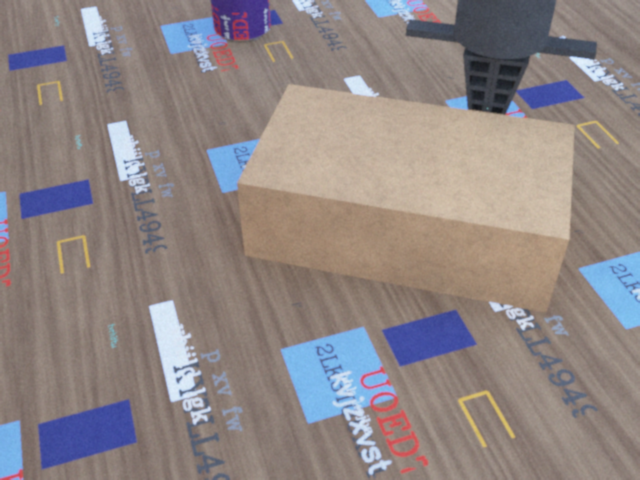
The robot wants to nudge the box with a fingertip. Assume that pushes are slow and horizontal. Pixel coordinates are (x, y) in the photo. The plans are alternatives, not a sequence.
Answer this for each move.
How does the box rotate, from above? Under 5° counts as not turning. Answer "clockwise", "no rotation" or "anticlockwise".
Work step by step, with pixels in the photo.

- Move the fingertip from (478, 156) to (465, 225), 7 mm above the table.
Center of mass: (408, 190)
Looking along the push, its line passes 40 mm left of the center of mass.
Pushing on the left turns it clockwise.
Answer: clockwise

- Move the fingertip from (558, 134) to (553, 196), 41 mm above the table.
Center of mass: (408, 190)
Looking along the push, its line passes 91 mm left of the center of mass.
Pushing on the left turns it clockwise.
Answer: clockwise

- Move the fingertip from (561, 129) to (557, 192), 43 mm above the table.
Center of mass: (408, 190)
Looking along the push, its line passes 93 mm left of the center of mass.
Pushing on the left turns it clockwise.
Answer: clockwise

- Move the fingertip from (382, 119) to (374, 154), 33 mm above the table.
Center of mass: (408, 190)
Looking along the push, its line passes 28 mm right of the center of mass.
Pushing on the right turns it counterclockwise.
Answer: anticlockwise

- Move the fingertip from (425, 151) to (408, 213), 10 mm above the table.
Center of mass: (408, 190)
Looking along the push, its line passes 1 mm left of the center of mass.
That leaves almost no lever to turn it.
Answer: no rotation
